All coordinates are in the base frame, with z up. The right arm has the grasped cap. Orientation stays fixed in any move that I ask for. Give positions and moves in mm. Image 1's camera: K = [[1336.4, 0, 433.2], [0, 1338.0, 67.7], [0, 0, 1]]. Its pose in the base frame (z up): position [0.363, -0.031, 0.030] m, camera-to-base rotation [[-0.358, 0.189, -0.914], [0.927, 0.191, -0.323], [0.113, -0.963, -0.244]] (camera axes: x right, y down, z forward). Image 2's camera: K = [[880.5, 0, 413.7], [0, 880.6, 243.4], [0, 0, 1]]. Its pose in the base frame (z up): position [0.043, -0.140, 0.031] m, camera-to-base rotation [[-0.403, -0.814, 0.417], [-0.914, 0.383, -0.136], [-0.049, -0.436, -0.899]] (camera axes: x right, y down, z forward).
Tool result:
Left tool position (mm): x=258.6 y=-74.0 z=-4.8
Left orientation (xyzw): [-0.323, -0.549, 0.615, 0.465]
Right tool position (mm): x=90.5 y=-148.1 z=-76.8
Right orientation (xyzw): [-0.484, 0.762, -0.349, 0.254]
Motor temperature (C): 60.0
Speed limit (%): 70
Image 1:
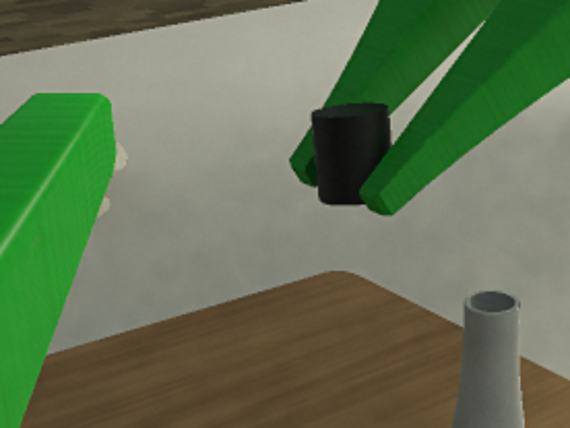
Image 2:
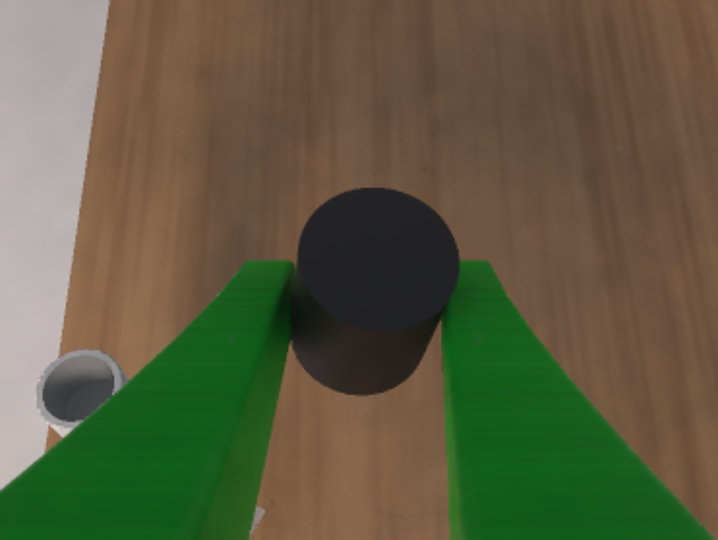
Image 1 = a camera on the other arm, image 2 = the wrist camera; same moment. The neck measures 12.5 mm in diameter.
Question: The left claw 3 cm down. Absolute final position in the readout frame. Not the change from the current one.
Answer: x=258.6 y=-74.0 z=-34.8

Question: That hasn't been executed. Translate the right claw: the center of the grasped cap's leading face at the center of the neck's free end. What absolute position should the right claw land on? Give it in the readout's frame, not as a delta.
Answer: x=103.8 y=-108.2 z=-88.1
